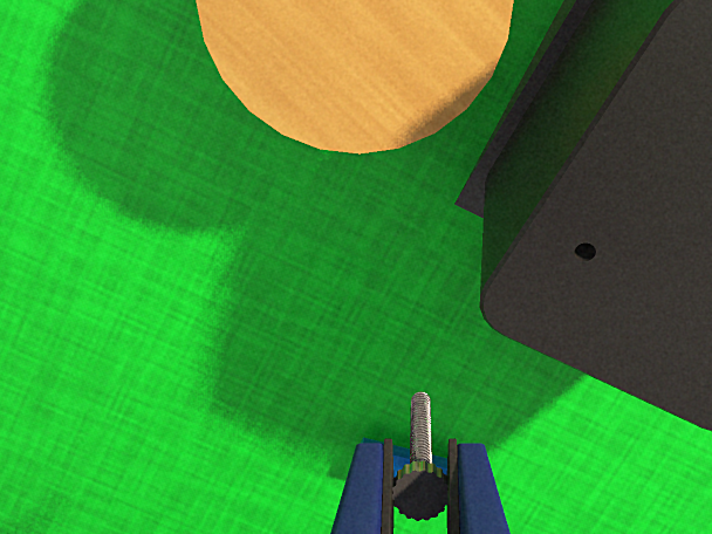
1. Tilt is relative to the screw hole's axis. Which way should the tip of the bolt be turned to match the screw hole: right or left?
Right

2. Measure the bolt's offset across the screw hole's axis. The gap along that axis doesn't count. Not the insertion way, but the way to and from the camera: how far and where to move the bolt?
15.0 mm closer to the camera

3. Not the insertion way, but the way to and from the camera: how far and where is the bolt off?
15.0 mm too far from the camera

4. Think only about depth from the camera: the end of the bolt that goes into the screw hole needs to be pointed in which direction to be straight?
Toward the camera

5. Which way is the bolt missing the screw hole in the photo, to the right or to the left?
It's missing it to the left.

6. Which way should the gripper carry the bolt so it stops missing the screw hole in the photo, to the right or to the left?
It should carry it to the right.
